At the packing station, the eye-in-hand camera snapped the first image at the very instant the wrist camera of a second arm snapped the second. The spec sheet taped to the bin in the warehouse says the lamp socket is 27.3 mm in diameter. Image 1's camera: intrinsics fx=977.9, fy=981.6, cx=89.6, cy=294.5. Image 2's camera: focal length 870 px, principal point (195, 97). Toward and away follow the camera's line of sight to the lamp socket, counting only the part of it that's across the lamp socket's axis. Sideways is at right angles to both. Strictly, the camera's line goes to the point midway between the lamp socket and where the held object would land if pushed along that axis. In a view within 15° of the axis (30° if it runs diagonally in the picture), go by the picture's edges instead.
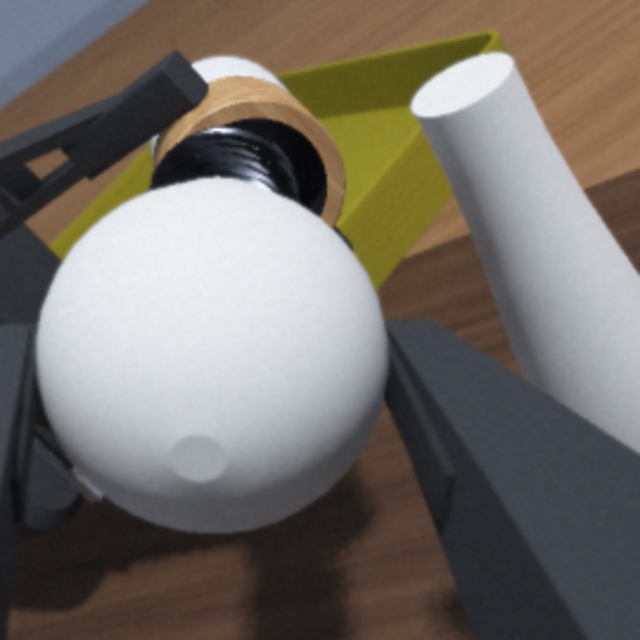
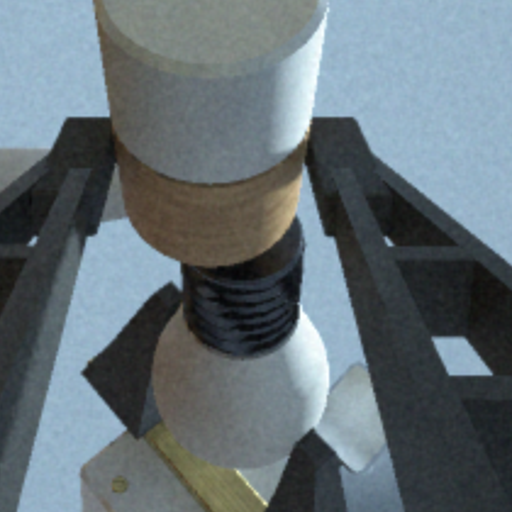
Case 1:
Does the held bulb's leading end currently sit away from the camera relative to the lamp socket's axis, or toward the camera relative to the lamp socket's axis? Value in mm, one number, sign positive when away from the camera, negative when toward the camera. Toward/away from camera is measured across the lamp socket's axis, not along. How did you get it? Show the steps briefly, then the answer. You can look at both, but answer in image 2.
Image 2: leading end at (242, 232), lamp socket at (210, 187)
Image 1: leading end at (224, 195), lamp socket at (252, 191)
Let g be the gap along the axis, d the offset away from image 2's camera, and s the offset to the right in image 2
s ≈ 6.5 mm
In image 2 it looks 8.9 mm out along the axis: 0.53 g - 0.85 d + 0.03 s = 8.9
In image 1 it looks -4.6 mm across the axis (right is positive): 0.96 d - 0.28 s = -4.6
Solving: g = 11.8 mm, d = -2.9 mm
=> -2.9

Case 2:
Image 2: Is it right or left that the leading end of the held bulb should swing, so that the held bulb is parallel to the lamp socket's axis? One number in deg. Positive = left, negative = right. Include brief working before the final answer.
Leading end at (242, 232)
50 mm back along its center line: (240, 366)
If it were straight, that would be at (236, 332)
The difference has a component of 4.6 px right
At about 4.12 px/mm, that's 4.6 / 4.12 = 1.1 mm
Its tail end leans asin(1.1 / 50) = 1° that way, so its leading end points left
=> -1

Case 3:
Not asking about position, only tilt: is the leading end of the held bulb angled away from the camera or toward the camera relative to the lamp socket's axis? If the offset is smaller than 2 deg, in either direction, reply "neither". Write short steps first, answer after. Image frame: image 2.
Leading end at (242, 232)
50 mm back along its center line: (240, 366)
If it were straight, that would be at (236, 332)
The difference has a component of 34.5 px toward the camera
At about 3.97 px/mm, that's 34.5 / 3.97 = 8.7 mm
Its tail end leans asin(8.7 / 50) = 10° that way, so its leading end points away from the camera
=> Away

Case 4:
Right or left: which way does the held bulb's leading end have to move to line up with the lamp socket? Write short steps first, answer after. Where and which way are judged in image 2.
Leading end at (242, 232), lamp socket at (210, 187)
Gap along the axis ≈ 11.7 mm
Pushed straight in, it lands at (243, 202)
Its miss has a component of 33.8 px right
Scale that way ≈ 5.21 px/mm
Offset = 33.8 / 5.21 = 6.5 mm
=> Left
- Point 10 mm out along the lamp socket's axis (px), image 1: (260, 207)
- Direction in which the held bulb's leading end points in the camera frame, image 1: [0.16, -0.46, 0.88]
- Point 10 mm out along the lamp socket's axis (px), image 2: (210, 214)
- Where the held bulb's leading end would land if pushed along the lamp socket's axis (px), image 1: (217, 178)

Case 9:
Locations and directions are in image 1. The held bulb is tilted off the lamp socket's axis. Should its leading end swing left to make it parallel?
Yes

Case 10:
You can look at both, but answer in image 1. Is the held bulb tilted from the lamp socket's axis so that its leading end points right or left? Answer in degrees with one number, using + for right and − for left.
10
